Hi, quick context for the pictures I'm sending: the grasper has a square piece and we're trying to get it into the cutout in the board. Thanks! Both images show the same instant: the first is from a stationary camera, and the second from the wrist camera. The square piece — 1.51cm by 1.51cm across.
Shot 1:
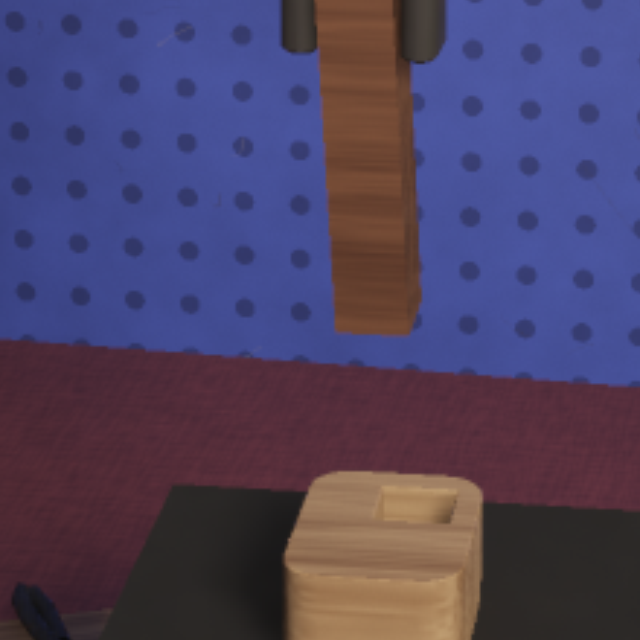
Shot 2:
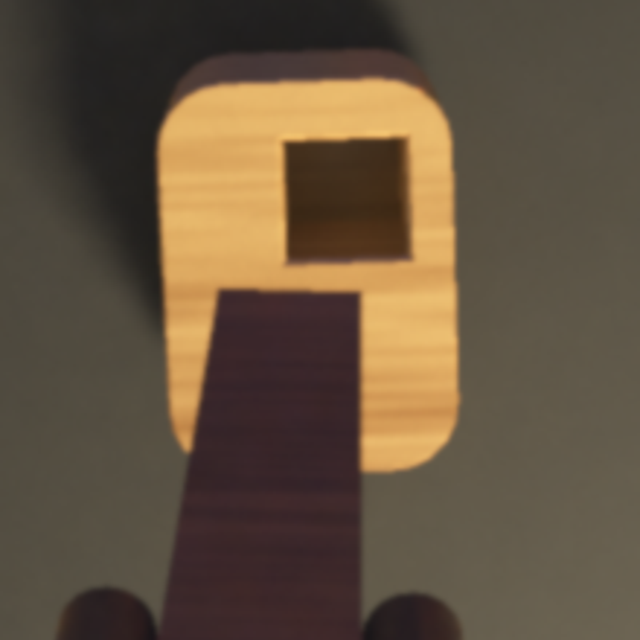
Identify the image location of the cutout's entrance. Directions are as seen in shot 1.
[415, 504]

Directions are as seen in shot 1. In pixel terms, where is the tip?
[378, 316]

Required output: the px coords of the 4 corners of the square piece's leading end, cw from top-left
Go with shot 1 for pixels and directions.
[349, 297], [421, 300], [408, 336], [335, 332]

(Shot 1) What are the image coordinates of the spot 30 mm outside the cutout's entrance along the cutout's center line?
[416, 373]

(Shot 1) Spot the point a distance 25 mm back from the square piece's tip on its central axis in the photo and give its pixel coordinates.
[373, 207]

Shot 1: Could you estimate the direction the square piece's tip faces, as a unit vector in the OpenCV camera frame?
[0.02, 0.88, 0.48]

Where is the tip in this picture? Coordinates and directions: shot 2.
[289, 355]

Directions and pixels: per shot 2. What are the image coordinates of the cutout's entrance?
[345, 199]

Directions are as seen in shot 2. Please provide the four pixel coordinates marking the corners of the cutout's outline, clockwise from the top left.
[281, 140], [405, 136], [409, 257], [285, 261]

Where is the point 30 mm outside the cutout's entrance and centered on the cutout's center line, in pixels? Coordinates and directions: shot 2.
[350, 257]

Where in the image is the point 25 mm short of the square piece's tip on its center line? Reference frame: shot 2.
[279, 469]

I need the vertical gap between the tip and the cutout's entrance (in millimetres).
44.8

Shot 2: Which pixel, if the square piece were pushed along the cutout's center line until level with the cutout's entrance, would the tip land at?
[291, 251]

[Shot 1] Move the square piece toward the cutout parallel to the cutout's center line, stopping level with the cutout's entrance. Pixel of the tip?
[378, 515]

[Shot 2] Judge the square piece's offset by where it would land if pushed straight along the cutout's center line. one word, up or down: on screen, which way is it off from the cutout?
down

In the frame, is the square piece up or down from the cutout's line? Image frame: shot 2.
It's down from the line in the frame.

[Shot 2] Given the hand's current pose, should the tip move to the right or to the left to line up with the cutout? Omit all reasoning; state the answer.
right

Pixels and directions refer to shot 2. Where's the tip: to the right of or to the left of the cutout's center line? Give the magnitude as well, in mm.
6.8 mm left

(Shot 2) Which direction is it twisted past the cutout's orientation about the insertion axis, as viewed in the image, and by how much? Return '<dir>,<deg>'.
clockwise,3

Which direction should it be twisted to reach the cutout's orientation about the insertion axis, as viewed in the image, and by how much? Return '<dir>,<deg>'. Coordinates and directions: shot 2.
counterclockwise,3

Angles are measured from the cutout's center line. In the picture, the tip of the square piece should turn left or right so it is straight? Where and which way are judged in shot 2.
left

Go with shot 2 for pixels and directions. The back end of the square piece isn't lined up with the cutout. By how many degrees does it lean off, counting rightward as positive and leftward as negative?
-2°

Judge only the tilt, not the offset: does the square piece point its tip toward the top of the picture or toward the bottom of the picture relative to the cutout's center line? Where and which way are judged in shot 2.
up

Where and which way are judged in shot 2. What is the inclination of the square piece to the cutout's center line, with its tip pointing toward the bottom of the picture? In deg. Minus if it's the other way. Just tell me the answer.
-8
